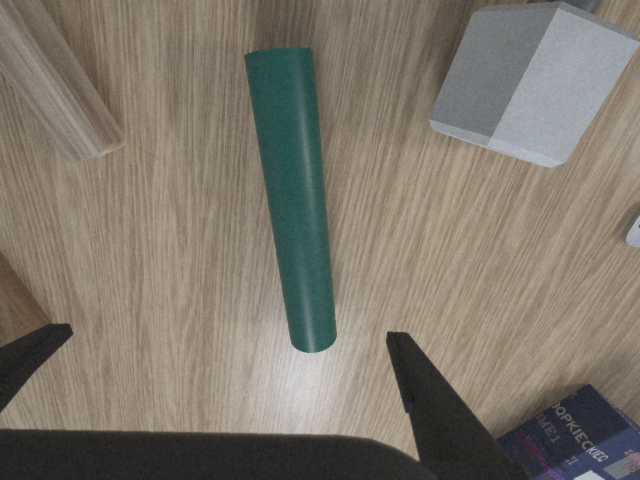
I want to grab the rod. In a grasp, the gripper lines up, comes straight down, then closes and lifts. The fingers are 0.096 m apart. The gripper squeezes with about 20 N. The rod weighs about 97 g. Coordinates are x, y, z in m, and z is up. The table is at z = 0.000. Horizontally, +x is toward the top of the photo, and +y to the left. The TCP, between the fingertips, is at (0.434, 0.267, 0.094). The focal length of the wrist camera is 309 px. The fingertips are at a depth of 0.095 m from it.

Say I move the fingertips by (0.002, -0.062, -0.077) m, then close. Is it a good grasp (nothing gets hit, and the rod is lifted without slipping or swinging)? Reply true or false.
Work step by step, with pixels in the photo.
Open fingertips: (294, 226) and (473, 231)
Their height above the table: 0.016 m
Way in: a finger hits the rod at (291, 232).
Answer: false

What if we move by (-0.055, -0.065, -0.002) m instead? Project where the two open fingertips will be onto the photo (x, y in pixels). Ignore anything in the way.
(292, 437) and (537, 442)

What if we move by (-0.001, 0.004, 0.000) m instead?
(61, 329) and (374, 337)
